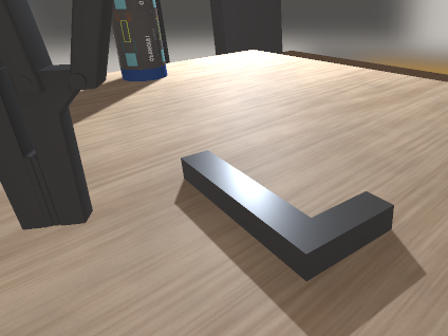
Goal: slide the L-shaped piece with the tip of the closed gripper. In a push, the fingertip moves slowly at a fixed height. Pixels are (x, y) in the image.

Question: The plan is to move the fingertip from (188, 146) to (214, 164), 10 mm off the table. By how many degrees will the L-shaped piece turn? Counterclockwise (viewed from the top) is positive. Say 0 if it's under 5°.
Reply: 0
